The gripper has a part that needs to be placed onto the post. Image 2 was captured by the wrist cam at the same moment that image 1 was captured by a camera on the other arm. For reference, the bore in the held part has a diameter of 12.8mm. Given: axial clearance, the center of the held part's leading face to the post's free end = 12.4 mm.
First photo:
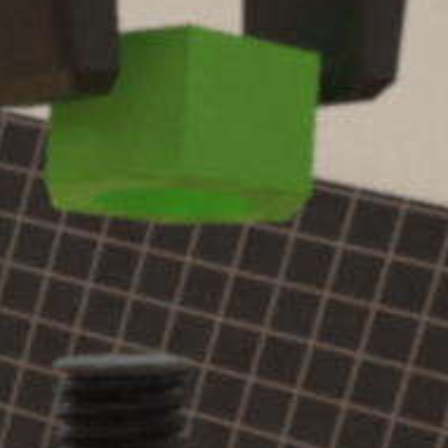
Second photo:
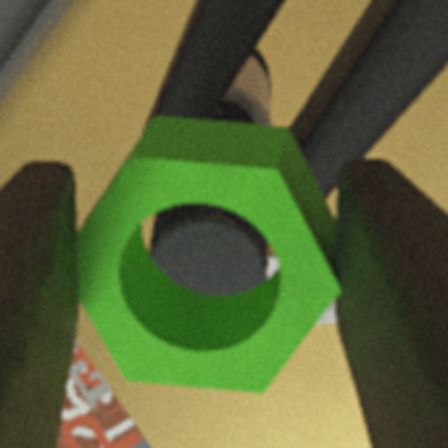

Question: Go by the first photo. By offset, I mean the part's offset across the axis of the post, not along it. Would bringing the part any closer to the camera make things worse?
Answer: Yes
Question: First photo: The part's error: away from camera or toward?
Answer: Toward the camera.
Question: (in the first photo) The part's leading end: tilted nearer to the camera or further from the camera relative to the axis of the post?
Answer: Nearer
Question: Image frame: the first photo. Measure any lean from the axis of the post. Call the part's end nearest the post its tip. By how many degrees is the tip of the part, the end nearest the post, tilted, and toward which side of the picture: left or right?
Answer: 3° to the left
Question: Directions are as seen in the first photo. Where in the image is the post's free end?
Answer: x=122, y=359
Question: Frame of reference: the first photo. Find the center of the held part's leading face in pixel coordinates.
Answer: x=175, y=203
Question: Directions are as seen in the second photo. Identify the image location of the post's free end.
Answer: x=206, y=276
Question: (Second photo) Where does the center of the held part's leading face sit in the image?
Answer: x=216, y=227
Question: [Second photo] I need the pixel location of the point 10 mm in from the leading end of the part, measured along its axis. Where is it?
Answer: x=199, y=277
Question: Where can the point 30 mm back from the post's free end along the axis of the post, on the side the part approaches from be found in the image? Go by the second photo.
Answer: x=197, y=425
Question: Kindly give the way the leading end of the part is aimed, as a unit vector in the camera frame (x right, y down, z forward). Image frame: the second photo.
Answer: [0.07, -0.30, 0.95]
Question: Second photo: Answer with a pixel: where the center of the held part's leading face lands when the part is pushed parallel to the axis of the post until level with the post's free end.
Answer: x=218, y=182
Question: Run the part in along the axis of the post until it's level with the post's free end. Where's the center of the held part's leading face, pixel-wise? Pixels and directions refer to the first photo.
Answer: x=175, y=366
